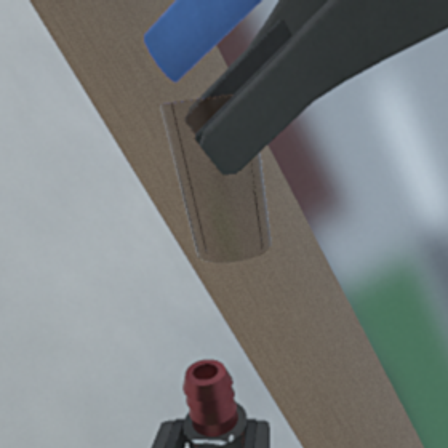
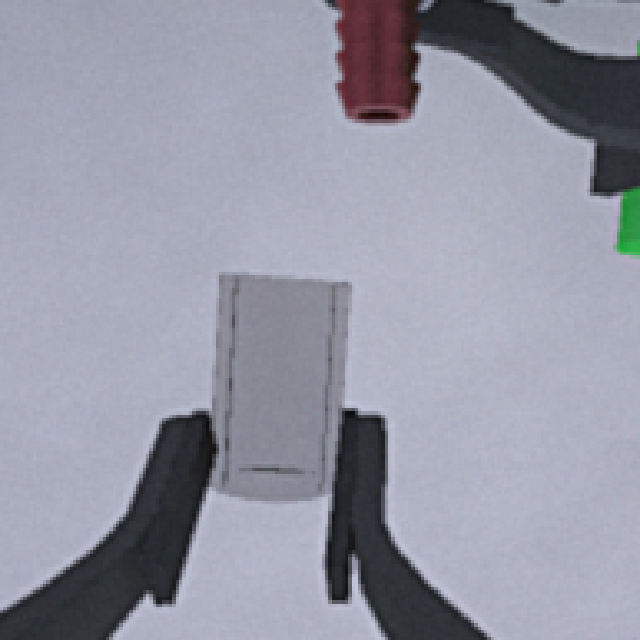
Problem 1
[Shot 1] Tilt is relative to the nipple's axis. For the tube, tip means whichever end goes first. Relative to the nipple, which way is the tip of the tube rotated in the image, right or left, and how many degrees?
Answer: Right, 4 degrees
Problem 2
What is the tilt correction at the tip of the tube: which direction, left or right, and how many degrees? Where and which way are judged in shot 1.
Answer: Left, 4°
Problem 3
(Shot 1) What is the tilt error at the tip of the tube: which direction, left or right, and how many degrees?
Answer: Right, 4°
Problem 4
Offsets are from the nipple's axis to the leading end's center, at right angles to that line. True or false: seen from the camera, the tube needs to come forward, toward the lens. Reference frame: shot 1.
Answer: True
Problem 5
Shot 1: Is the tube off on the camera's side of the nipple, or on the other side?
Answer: the other side
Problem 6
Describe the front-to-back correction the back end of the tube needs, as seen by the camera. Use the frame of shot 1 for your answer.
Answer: Leaning toward the camera
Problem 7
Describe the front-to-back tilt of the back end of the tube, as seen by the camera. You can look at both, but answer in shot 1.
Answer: Leaning away from the camera
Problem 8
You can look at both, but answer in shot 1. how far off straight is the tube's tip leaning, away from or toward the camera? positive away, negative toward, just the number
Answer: -5°
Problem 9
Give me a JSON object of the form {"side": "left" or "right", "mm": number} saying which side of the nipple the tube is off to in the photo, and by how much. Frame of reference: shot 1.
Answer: {"side": "right", "mm": 11}
